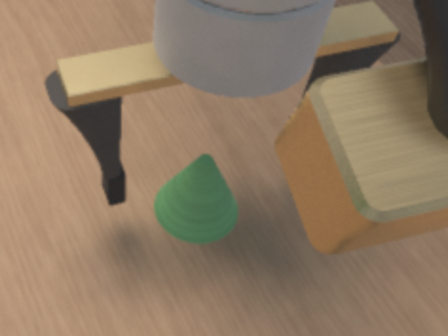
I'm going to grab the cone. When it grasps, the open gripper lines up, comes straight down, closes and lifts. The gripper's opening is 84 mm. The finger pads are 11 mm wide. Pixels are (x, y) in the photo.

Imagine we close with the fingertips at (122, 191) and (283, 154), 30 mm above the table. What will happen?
It's held firmly, and lifts cleanly.
